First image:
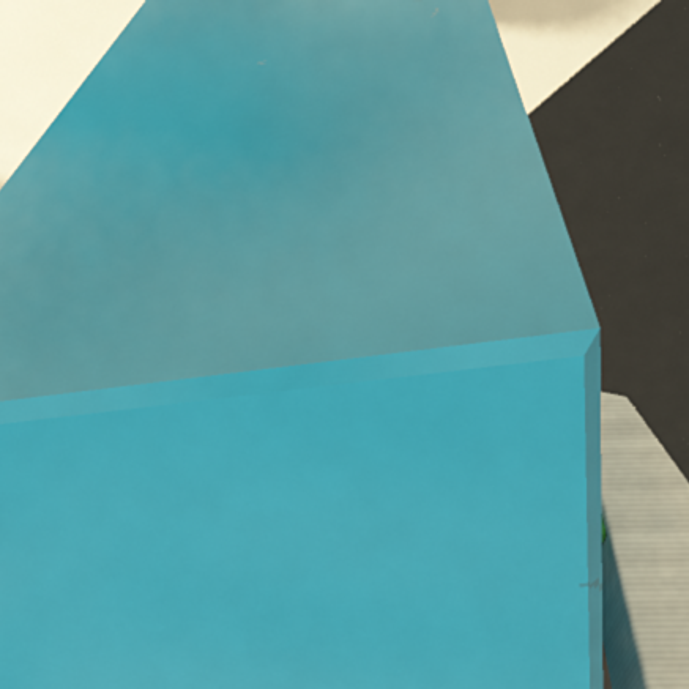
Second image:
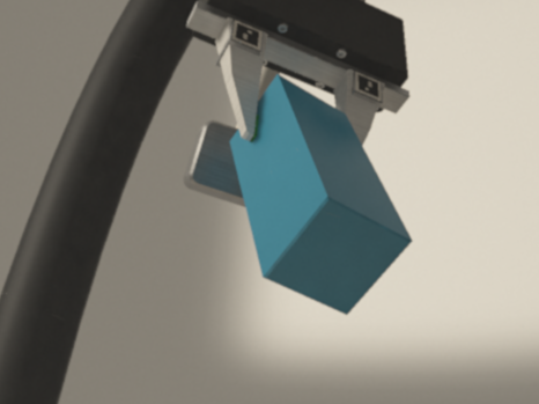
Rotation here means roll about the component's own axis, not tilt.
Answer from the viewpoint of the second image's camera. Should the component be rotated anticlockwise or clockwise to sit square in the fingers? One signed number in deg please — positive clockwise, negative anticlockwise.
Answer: -9
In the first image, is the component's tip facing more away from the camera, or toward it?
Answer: away
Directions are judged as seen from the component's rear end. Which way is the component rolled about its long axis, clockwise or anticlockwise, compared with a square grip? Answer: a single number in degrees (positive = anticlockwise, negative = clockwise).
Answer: 9
